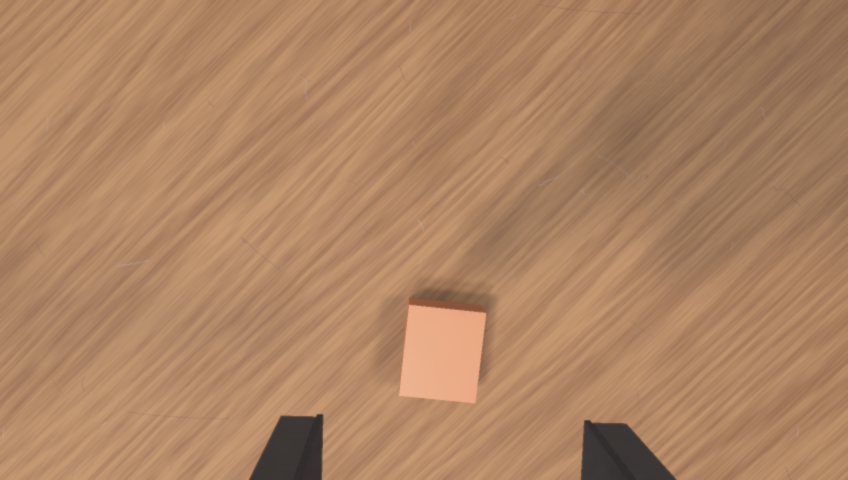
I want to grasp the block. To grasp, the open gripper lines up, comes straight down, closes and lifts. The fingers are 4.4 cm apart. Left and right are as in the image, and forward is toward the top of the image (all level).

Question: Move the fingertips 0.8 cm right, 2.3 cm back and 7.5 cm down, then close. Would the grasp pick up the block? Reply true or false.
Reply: false
